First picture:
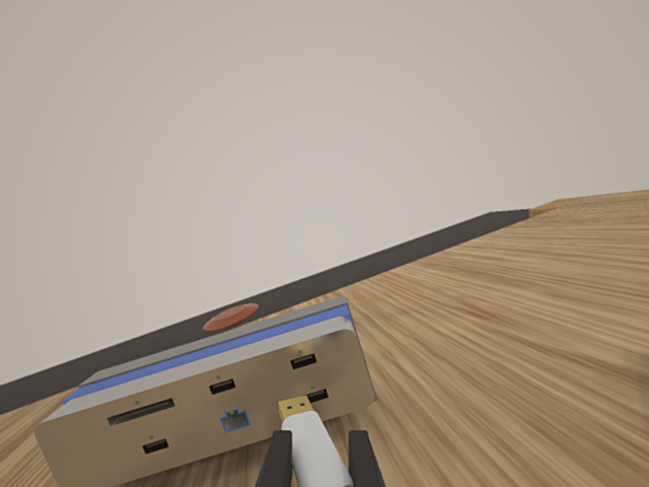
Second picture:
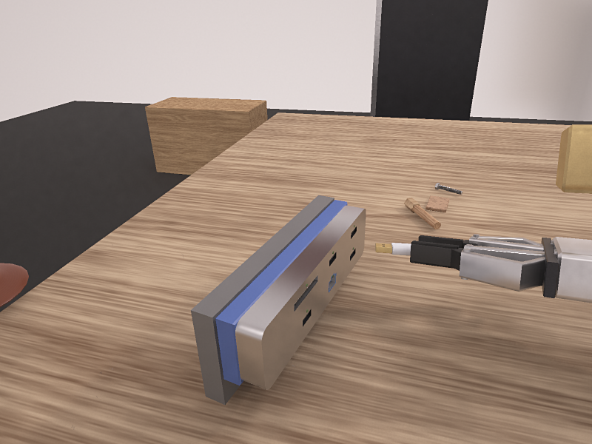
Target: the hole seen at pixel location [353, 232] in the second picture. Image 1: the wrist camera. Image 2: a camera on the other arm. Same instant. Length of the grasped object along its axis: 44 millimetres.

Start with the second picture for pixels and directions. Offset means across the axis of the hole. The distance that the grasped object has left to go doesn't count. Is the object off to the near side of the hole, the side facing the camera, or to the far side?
near
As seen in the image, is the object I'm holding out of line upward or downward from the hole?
downward
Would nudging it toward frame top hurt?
No
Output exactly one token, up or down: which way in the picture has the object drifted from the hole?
down
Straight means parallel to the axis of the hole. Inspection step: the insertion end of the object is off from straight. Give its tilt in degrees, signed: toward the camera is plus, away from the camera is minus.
17°
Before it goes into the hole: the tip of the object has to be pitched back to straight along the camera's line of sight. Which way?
Away from the lens
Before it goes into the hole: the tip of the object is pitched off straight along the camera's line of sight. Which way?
Toward the lens
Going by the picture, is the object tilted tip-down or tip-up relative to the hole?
tip-down
